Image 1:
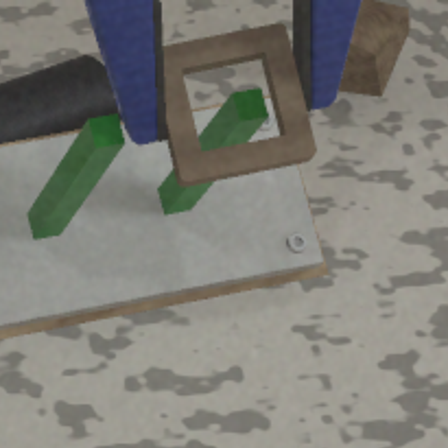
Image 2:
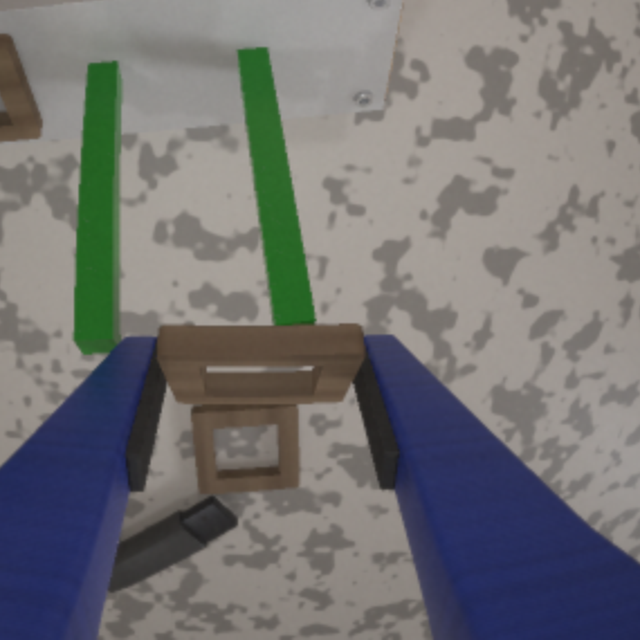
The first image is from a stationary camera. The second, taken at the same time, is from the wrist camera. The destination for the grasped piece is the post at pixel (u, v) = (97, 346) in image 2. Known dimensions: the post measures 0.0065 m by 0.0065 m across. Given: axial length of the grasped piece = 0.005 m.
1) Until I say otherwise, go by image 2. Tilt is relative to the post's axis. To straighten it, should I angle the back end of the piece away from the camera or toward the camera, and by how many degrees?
Toward the camera, 2 degrees
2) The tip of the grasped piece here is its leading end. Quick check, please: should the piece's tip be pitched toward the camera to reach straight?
No
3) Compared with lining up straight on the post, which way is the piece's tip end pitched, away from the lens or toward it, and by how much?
Toward the lens, 2°
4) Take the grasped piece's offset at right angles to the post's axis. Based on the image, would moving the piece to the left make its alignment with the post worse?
No
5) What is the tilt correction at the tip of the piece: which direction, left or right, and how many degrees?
Left, 6°
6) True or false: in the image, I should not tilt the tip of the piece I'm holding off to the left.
False
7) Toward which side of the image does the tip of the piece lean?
Right
